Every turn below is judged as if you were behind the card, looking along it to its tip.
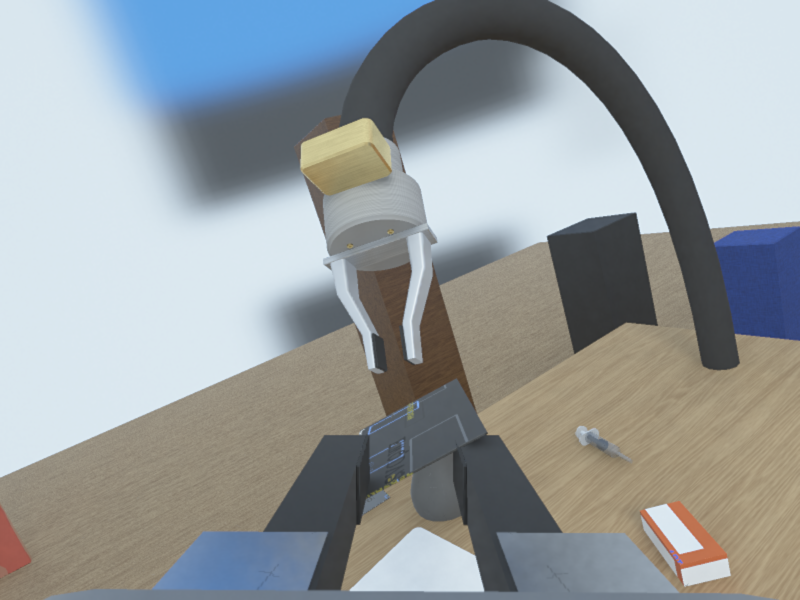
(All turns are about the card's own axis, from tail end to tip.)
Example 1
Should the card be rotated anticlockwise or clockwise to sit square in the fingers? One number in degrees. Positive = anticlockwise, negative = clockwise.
-28
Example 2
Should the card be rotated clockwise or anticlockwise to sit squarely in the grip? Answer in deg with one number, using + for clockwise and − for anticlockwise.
28
